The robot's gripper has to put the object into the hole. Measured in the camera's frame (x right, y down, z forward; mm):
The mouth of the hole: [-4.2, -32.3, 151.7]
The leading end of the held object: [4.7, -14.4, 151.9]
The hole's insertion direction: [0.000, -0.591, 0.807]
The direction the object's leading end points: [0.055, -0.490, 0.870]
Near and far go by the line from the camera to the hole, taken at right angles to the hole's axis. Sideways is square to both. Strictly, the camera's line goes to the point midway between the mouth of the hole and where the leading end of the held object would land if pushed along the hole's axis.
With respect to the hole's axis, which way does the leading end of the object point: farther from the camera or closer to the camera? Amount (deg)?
farther, 7°
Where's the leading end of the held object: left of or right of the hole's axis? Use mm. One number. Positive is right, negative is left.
8.8
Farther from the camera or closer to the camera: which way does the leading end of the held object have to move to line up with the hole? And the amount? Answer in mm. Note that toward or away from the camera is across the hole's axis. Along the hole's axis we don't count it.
closer, 14.6 mm
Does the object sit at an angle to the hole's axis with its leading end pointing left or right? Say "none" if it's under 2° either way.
right
